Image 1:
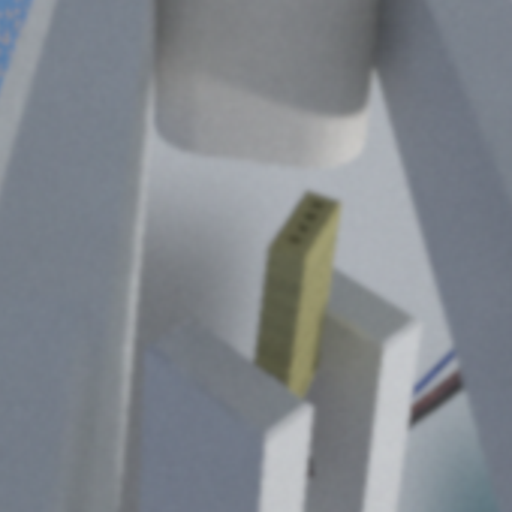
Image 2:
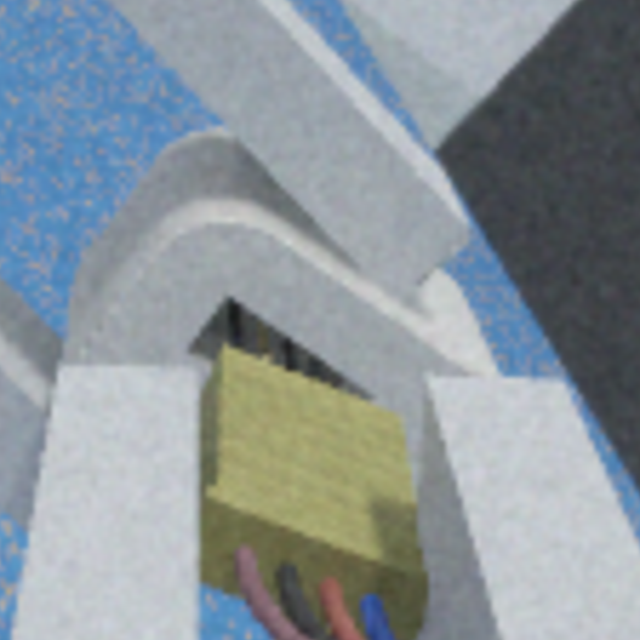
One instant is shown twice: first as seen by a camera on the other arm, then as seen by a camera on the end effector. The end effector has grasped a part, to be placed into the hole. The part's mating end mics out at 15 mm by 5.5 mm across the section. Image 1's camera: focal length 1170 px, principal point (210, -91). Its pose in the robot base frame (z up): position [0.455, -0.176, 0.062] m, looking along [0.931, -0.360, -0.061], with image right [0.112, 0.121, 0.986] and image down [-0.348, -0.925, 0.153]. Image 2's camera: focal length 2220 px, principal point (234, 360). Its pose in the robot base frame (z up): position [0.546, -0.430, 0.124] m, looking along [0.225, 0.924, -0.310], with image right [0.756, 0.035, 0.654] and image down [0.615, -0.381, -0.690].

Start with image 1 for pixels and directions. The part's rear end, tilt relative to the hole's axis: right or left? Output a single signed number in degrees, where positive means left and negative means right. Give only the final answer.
4

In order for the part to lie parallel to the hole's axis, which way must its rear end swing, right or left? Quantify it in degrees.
right, 4 degrees

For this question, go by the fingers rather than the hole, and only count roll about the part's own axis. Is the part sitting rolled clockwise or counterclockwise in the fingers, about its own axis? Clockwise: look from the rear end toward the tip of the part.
clockwise

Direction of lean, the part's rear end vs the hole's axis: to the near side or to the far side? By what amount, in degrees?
0 degrees

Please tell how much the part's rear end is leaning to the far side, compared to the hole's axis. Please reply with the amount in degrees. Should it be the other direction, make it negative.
0

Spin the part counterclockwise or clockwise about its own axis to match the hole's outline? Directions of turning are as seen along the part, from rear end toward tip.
clockwise

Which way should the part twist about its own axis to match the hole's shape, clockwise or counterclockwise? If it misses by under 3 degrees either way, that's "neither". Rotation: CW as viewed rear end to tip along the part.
clockwise
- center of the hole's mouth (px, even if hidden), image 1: (294, 106)
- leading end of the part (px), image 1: (306, 222)
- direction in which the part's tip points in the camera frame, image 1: [0.08, -0.93, -0.36]
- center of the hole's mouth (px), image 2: (280, 374)
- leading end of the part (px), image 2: (298, 409)
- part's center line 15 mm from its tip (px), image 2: (302, 489)
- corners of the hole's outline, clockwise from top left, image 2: (227, 294), (376, 397), (332, 452), (184, 351)
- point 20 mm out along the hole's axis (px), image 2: (293, 457)
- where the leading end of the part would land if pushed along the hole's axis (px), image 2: (286, 342)
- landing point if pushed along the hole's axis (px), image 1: (313, 113)

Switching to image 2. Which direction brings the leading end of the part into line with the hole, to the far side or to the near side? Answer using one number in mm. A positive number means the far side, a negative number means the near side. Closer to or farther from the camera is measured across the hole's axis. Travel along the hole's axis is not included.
3

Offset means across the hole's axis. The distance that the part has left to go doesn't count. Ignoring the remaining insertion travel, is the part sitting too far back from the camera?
No.

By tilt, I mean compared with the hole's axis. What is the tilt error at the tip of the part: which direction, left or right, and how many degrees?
Right, 3°
